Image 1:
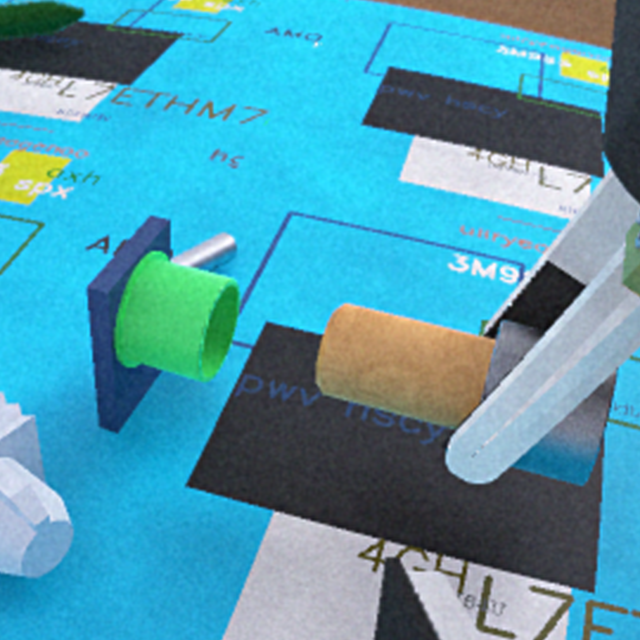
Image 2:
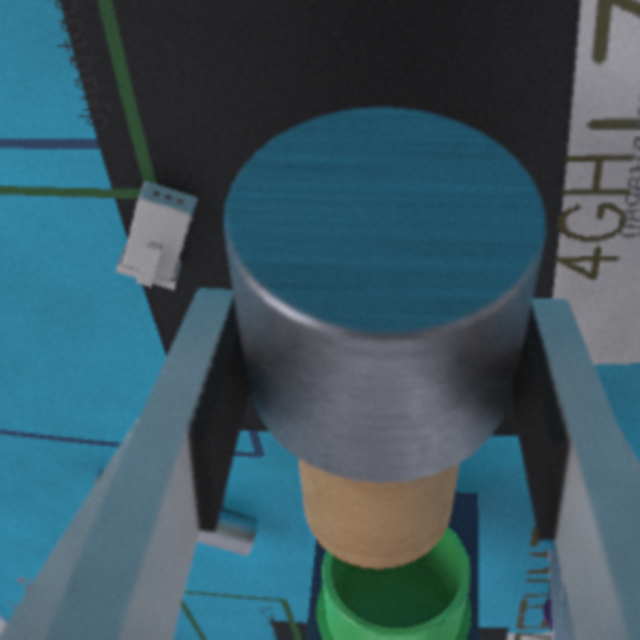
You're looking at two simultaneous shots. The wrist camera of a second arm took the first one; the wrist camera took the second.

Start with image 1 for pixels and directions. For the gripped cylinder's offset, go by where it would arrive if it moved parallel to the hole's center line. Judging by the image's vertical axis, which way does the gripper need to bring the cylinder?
Down
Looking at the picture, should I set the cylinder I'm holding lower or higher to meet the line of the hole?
lower
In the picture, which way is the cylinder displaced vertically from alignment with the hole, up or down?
Up
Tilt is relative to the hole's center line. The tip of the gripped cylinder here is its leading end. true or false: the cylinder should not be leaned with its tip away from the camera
true
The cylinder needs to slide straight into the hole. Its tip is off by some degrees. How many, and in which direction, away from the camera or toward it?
2 degrees, away from the camera.
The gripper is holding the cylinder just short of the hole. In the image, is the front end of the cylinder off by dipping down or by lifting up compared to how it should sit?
down
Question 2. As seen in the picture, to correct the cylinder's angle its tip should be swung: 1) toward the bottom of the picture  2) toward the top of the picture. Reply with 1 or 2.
2
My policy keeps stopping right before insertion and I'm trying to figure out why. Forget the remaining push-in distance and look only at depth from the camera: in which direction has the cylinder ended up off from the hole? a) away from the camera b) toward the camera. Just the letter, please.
a
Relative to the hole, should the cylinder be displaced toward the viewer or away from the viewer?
Toward the viewer
